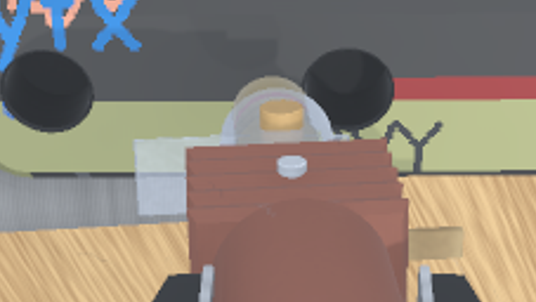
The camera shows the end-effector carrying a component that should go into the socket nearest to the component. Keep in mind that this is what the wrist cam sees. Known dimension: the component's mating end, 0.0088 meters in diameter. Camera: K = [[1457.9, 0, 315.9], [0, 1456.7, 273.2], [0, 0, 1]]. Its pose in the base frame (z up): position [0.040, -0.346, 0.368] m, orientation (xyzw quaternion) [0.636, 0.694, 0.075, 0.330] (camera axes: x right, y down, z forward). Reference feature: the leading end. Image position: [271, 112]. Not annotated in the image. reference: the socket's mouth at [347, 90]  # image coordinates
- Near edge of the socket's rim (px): [348, 51]
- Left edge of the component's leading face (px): [233, 113]
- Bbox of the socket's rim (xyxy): [305, 51, 390, 127]
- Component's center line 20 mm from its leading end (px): [283, 183]
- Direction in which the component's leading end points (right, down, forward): [-0.09, -0.45, 0.89]
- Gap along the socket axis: 6.8 mm
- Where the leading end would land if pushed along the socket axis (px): [272, 84]

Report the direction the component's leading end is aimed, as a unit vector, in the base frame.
[0.12, -0.45, -0.89]

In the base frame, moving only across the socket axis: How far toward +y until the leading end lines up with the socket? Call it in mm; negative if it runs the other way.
+8.0

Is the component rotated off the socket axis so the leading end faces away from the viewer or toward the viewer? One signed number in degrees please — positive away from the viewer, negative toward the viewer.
+8.3

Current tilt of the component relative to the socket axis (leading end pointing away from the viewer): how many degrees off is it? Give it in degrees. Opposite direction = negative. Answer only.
+8.3

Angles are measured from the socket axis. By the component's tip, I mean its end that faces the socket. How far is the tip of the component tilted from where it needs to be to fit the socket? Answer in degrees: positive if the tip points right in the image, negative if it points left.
-5.1°

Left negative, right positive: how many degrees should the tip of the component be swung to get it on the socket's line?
5.1°

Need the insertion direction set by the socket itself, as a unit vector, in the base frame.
[-0.02, -0.36, -0.93]

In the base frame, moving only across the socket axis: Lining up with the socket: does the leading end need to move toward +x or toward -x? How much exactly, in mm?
1.0 mm +x

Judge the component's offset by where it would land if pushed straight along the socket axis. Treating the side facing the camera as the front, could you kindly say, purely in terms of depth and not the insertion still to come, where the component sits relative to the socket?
In front of it
